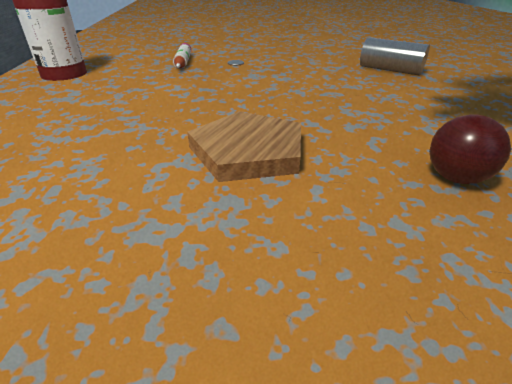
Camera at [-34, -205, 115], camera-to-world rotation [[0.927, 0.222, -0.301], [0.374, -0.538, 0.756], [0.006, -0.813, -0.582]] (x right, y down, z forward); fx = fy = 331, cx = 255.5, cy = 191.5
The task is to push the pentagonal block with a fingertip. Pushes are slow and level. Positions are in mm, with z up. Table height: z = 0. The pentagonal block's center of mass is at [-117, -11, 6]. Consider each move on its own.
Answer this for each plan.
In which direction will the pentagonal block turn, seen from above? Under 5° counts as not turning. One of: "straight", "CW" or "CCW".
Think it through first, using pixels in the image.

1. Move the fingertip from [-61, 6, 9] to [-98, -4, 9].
Center of mass: [249, 143]
Path: [332, 144] to [278, 141]
Looking along the push, its line passes 1 mm right of the center of mass.
That leaves almost no lever to turn it.
Answer: straight

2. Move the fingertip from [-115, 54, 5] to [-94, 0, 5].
Center of mass: [249, 143]
Path: [281, 112] to [285, 144]
Looking along the push, its line passes 26 mm left of the center of mass.
Pushing on the left turns it clockwise.
Answer: CW

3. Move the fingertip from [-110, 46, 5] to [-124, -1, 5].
Center of mass: [249, 143]
Path: [283, 117] to [245, 137]
Looking along the push, its line passes 10 mm right of the center of mass.
Pushing on the right turns it counterclockwise.
Answer: CCW

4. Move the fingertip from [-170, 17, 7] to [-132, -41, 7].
Center of mass: [249, 143]
Path: [202, 116] to [210, 157]
Looking along the push, its line passes 29 mm right of the center of mass.
Pushing on the right turns it counterclockwise.
Answer: CCW

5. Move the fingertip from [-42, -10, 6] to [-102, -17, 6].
Center of mass: [249, 143]
Path: [357, 163] to [265, 151]
Looking along the push, its line passes 8 mm left of the center of mass.
Pushing on the left turns it clockwise.
Answer: CW
